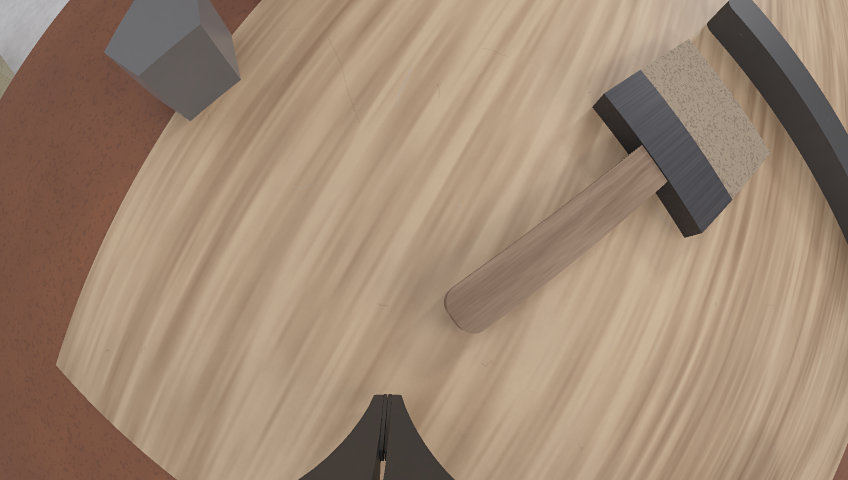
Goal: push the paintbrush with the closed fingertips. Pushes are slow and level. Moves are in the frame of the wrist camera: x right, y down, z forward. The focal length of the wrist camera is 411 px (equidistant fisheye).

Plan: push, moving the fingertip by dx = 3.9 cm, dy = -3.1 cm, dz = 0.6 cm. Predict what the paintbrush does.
It slides along with almost no turn.

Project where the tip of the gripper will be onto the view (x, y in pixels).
(497, 310)
